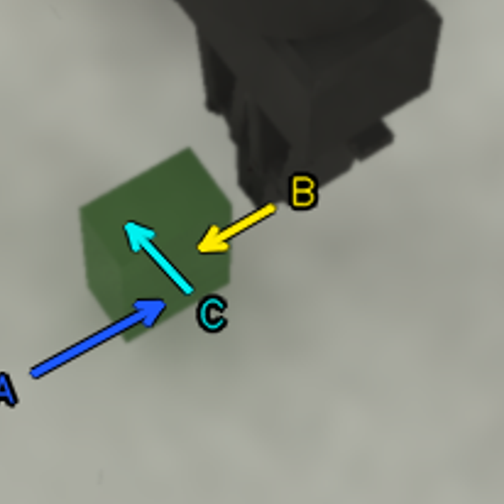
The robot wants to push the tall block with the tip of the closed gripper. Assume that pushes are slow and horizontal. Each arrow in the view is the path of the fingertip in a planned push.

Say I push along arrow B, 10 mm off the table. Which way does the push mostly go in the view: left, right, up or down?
left

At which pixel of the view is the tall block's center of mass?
[157, 247]

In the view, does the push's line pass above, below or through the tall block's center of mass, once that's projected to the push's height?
Through it

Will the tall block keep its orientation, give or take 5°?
Yes
